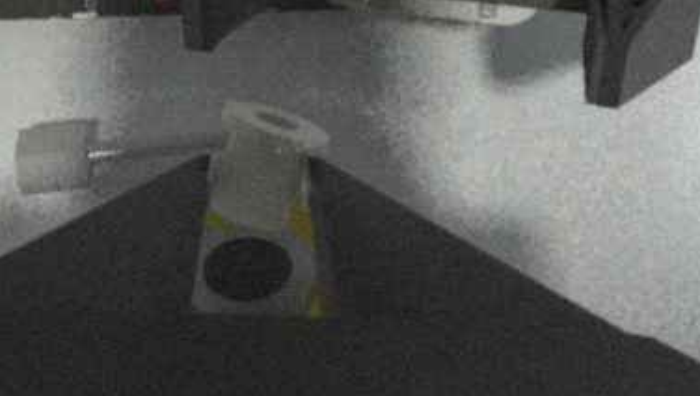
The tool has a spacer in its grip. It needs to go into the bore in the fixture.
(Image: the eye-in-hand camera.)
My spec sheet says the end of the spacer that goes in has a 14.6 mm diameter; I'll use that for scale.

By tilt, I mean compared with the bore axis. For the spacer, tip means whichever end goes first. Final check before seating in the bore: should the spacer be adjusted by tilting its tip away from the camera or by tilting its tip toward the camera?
It should be adjusted by tilting its tip 20° away from the camera.

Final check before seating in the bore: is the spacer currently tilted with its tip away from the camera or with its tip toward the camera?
It is tilted with its tip 20° toward the camera.

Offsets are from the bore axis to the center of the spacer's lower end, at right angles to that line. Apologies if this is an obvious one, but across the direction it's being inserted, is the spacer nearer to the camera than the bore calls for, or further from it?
further

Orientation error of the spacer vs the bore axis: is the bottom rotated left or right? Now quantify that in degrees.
left, 21°

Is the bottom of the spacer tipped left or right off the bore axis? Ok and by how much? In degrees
left, 21°
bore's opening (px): (247, 267)
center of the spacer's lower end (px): (247, 212)
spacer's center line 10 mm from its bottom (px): (264, 161)
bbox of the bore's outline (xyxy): [201, 237, 292, 301]
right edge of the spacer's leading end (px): (285, 223)
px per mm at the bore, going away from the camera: 3.8
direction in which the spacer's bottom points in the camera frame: [-0.30, 0.95, 0.12]
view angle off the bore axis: 47°
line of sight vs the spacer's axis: 71°
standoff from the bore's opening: 0.0123 m
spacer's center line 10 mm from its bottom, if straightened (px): (244, 168)
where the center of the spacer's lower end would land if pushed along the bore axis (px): (250, 262)
